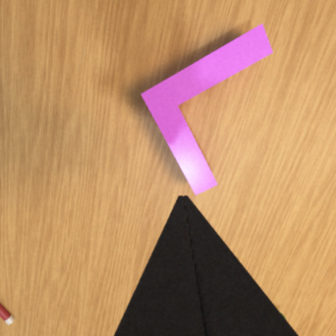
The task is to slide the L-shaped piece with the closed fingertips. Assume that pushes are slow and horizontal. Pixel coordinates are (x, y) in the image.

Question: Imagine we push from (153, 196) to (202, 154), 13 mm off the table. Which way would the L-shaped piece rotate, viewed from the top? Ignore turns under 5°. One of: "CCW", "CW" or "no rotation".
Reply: CCW
